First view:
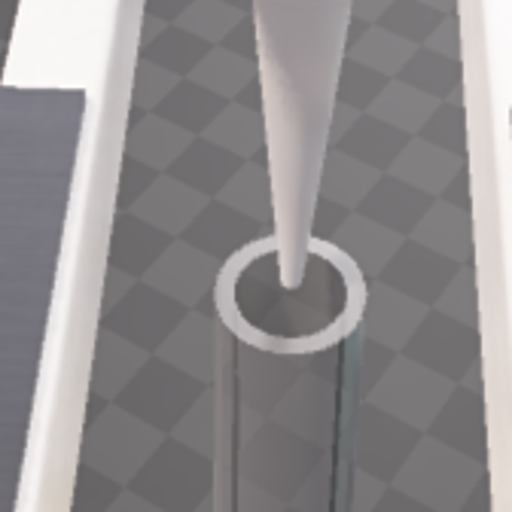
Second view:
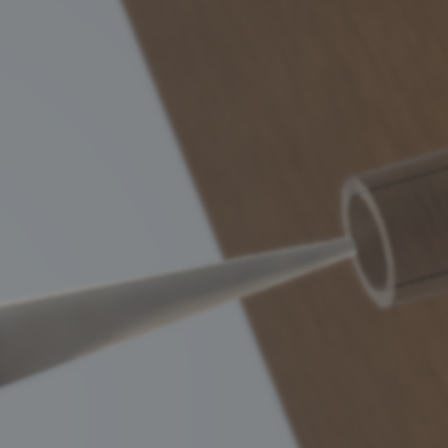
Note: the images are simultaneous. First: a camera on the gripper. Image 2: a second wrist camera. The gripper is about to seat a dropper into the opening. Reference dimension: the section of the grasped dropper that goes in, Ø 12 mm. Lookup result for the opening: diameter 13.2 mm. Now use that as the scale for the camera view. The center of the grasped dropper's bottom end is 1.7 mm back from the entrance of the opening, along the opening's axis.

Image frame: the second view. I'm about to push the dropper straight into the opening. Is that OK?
Yes. It's lined up and straight, so push it straight in.
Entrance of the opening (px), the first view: [290, 292]
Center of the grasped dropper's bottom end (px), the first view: [291, 280]
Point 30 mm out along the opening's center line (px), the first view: [297, 100]
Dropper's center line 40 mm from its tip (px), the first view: [301, 16]
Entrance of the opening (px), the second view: [367, 242]
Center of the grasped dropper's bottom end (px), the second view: [352, 245]
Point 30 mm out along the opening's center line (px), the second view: [136, 308]
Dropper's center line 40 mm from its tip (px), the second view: [48, 331]
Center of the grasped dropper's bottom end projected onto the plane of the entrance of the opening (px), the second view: [366, 242]
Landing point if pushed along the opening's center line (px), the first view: [291, 290]
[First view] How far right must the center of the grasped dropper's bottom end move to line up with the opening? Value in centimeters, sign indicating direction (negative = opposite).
0.0
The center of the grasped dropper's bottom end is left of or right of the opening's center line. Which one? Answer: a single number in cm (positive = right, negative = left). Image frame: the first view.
0.0
